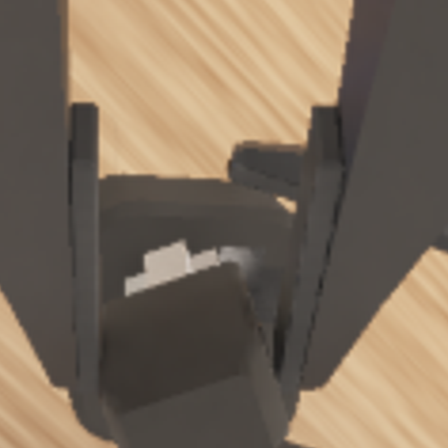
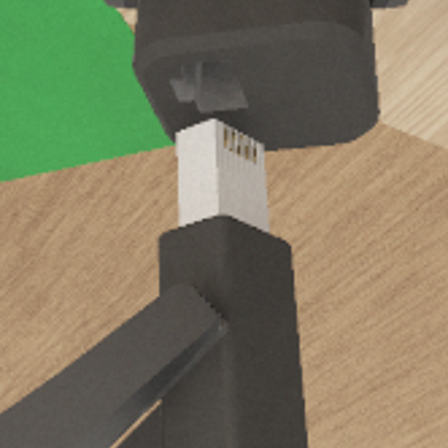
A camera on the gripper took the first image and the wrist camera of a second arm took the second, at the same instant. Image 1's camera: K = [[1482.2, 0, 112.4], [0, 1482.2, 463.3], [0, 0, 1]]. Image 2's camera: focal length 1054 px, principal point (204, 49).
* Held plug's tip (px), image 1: (178, 288)
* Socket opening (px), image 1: (238, 293)
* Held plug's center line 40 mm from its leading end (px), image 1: (193, 404)
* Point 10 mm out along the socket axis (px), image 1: (254, 314)
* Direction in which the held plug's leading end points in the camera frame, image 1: [0.00, -0.39, 0.92]
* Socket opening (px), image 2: (214, 86)
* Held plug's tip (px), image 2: (220, 137)
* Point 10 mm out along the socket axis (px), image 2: (212, 149)
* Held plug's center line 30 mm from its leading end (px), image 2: (231, 350)
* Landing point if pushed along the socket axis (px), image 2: (221, 118)
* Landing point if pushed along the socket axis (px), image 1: (174, 282)
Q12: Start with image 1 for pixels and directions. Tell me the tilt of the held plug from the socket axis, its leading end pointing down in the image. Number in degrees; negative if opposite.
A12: -2
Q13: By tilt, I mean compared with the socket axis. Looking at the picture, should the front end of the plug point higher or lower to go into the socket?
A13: lower
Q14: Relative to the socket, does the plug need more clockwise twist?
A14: Yes.
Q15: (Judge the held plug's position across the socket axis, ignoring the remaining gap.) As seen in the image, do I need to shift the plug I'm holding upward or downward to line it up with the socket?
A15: downward
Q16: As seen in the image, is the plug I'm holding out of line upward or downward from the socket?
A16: upward
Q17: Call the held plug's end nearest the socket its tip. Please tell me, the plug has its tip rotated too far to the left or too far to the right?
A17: Too far to the right.
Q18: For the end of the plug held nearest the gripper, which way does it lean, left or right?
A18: left
